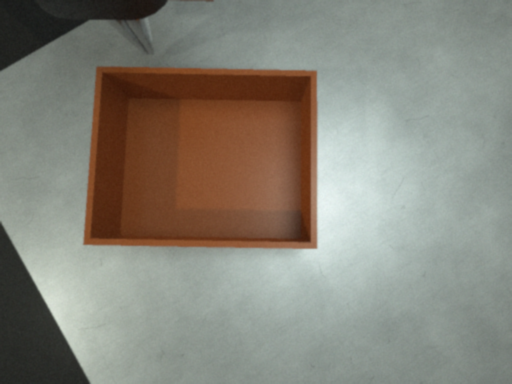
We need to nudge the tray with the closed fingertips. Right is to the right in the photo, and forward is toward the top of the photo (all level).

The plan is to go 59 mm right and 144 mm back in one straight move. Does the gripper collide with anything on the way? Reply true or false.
true
